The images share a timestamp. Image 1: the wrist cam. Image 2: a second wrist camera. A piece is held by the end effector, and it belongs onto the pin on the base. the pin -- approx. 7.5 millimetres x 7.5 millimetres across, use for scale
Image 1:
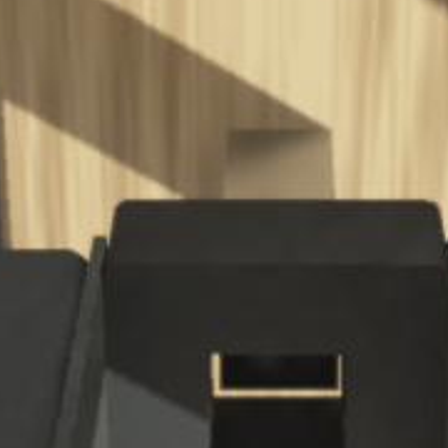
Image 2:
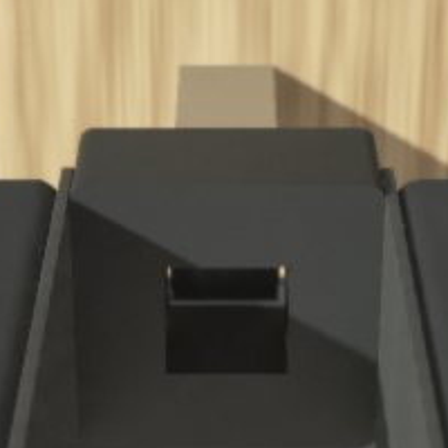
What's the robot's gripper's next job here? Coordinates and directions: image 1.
It's lined up and straight, so guide it straight on.

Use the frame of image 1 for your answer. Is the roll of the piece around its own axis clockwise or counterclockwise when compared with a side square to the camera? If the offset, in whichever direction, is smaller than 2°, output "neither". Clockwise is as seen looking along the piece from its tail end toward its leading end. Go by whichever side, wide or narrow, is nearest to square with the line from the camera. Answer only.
neither
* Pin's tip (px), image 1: (279, 338)
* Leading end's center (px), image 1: (277, 340)
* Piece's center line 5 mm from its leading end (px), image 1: (277, 382)
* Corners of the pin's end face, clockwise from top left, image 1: (218, 284), (341, 285), (339, 391), (219, 391)
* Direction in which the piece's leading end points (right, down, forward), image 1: [0.00, -0.42, 0.91]
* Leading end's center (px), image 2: (227, 255)
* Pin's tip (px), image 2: (225, 253)
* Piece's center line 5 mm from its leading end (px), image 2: (227, 292)
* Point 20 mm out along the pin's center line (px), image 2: (224, 424)
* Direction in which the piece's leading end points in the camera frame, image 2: [0.00, -0.42, 0.91]
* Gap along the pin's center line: 0 mm
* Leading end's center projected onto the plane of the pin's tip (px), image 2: (227, 253)
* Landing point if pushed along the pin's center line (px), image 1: (277, 338)
